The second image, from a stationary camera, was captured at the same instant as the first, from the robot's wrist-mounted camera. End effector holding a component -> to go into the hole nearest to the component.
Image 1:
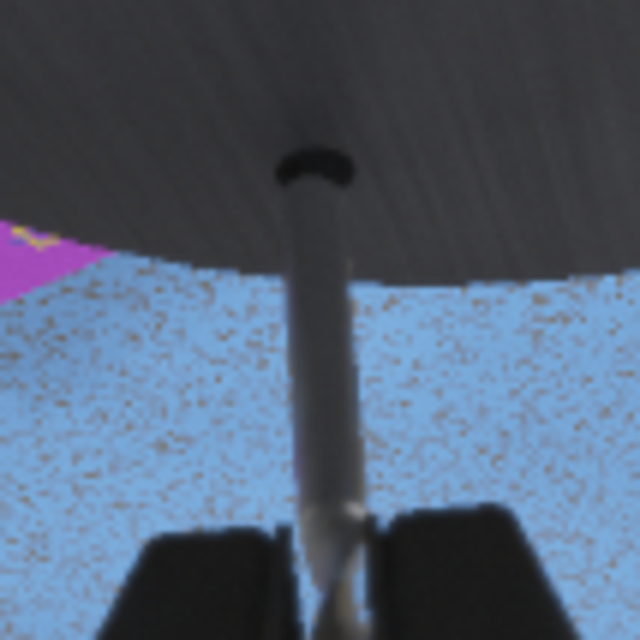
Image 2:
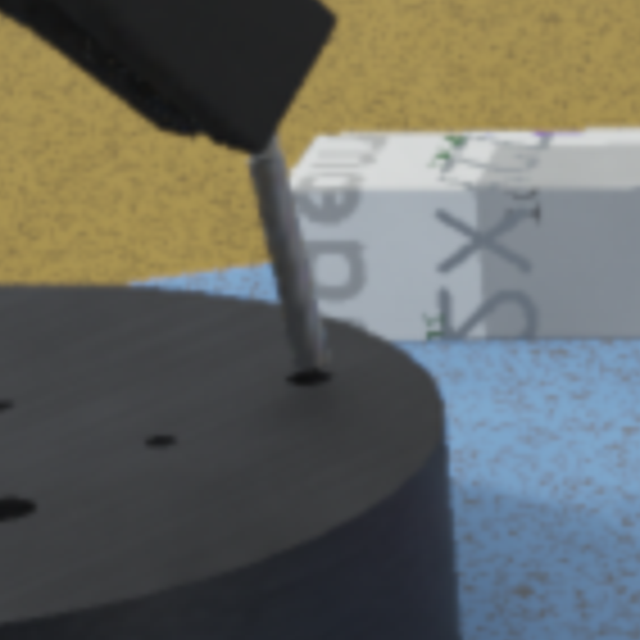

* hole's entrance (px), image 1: (315, 172)
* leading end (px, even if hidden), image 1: (310, 195)
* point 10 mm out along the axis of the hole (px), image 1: (324, 285)
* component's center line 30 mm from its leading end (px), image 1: (333, 524)
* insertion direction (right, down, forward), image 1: [-0.10, -0.92, 0.37]
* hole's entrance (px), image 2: (309, 378)
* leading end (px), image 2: (312, 365)
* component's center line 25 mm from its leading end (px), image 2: (272, 190)
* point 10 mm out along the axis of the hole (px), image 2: (303, 304)
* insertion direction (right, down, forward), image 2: [0.08, 0.98, 0.16]
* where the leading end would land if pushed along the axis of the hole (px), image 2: (313, 378)
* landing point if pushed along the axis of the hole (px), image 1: (308, 175)
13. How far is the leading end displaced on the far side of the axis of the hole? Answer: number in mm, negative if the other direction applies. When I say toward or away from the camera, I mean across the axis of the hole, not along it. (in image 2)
-0.3
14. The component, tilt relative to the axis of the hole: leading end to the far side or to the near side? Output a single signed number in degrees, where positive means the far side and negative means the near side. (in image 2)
5.7
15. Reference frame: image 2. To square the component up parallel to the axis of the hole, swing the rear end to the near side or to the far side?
far side
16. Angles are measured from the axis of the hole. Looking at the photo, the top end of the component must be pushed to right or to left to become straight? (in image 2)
right
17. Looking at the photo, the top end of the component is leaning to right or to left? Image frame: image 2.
left
